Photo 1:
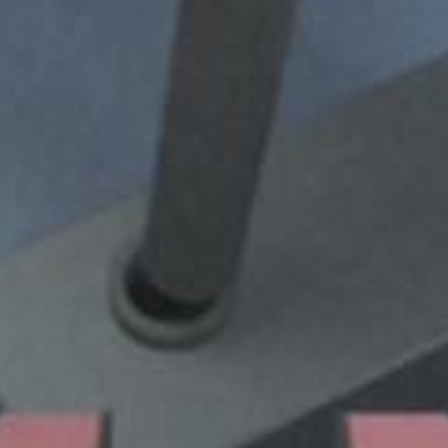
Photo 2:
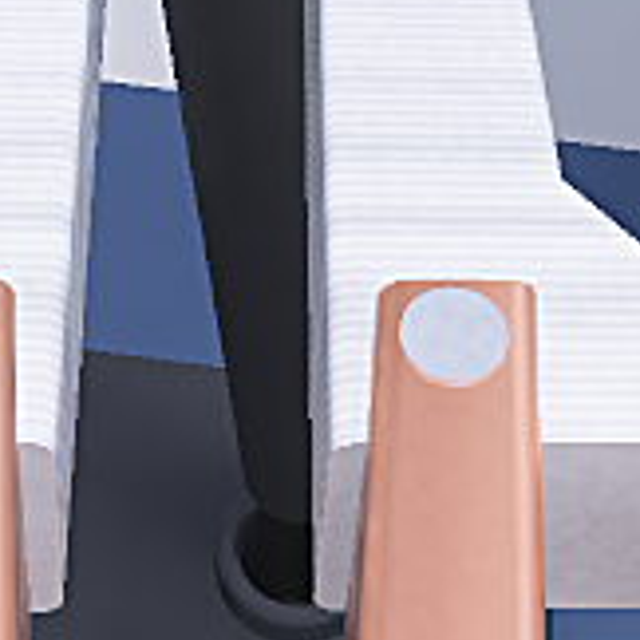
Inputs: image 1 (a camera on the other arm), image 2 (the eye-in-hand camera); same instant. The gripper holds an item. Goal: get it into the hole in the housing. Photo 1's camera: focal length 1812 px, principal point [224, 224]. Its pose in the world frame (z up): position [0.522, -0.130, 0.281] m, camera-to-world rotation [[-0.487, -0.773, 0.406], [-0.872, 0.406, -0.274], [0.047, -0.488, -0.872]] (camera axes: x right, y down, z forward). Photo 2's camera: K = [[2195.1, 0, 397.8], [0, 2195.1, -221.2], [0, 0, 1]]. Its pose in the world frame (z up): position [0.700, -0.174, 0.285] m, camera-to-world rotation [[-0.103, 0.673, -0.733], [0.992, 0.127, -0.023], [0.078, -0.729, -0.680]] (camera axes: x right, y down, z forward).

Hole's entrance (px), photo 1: [172, 278]
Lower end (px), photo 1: [190, 259]
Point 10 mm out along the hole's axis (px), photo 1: [174, 236]
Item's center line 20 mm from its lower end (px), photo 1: [211, 149]
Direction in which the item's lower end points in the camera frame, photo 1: [-0.12, 0.56, 0.82]
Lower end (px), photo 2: [303, 465]
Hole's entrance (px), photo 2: [299, 545]
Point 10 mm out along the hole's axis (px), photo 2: [304, 488]
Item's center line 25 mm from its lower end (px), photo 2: [283, 313]
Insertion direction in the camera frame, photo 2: [-0.08, 0.73, 0.68]
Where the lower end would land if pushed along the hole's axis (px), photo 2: [298, 516]
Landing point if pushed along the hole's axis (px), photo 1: [187, 296]
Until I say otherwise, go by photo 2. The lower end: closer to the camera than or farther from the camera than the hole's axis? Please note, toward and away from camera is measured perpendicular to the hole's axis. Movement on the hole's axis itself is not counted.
Farther
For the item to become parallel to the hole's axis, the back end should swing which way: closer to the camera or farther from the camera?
Farther
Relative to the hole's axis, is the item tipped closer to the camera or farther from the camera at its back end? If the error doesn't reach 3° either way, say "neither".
neither
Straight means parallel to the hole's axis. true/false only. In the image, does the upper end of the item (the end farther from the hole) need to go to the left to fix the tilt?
false
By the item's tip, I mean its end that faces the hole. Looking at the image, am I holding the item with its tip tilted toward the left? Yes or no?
No
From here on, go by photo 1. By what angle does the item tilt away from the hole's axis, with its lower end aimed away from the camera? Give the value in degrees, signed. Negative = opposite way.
-5
